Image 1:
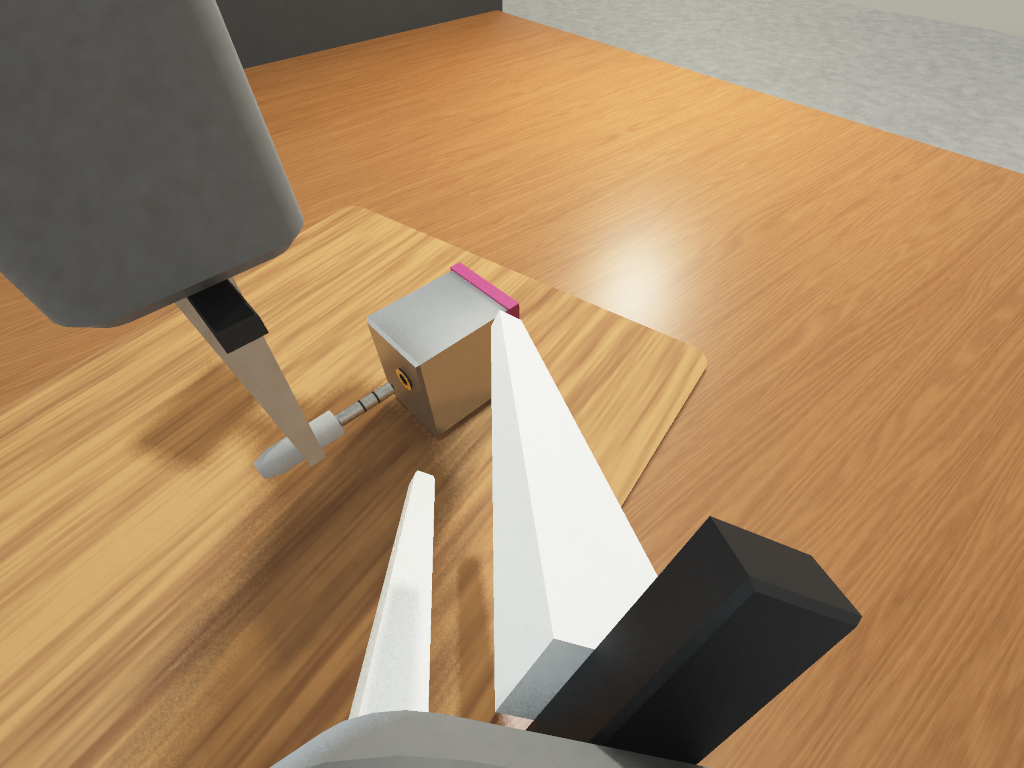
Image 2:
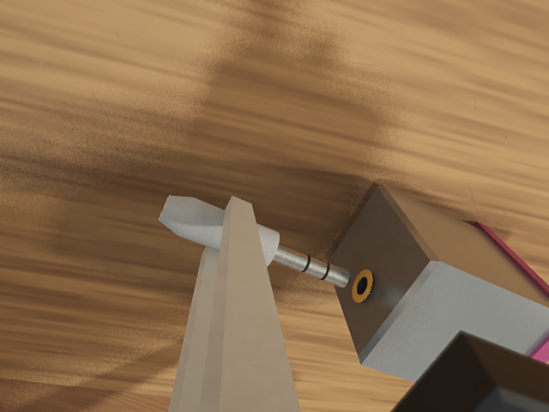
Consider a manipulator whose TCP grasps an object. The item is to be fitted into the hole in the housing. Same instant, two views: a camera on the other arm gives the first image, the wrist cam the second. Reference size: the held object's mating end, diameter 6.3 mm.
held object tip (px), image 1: (392, 386)
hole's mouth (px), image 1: (403, 379)
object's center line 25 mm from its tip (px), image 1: (346, 415)
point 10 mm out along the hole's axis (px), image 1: (386, 390)
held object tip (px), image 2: (346, 279)
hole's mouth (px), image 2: (362, 285)
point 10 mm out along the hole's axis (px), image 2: (338, 276)
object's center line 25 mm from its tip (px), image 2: (283, 255)
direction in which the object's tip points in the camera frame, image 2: [0.88, 0.38, 0.27]
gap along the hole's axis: 6.3 mm
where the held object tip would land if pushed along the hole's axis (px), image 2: (362, 285)
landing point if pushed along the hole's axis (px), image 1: (403, 379)

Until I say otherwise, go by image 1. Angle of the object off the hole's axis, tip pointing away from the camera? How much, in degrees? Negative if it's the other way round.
0

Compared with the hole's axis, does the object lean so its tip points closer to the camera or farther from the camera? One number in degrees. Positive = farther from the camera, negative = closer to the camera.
0

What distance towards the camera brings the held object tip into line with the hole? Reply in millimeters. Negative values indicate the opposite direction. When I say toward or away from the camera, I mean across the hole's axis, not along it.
+0.1
